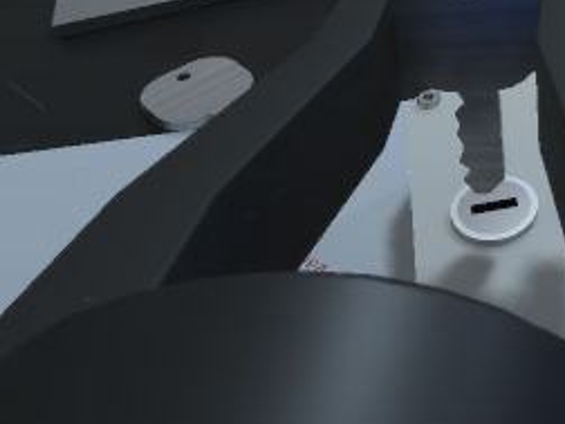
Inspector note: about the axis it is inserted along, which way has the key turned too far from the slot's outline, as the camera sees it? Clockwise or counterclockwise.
clockwise

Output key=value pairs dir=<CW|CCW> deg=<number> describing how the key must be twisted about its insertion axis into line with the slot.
dir=CCW deg=14

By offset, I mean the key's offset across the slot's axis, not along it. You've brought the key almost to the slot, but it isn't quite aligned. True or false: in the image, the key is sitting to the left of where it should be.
True

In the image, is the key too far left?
Yes

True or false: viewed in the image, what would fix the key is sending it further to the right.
True

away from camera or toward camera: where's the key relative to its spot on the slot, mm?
toward camera, 5.3 mm

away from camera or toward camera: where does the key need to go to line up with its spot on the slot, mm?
away from camera, 5.3 mm

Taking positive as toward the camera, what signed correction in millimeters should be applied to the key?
-5.3 mm

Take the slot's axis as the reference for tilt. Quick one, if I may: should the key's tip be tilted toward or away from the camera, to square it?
Away

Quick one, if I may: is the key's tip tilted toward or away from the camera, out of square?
Toward
